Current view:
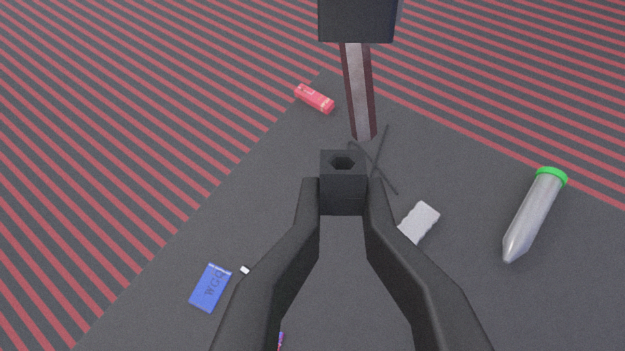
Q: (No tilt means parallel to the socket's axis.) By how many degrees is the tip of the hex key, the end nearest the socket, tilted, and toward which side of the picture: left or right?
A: 10° to the right

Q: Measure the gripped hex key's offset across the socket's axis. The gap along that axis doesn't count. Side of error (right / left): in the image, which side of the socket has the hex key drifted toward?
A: Right

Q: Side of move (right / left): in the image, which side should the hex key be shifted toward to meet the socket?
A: Left

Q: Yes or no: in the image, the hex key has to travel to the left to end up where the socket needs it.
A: Yes
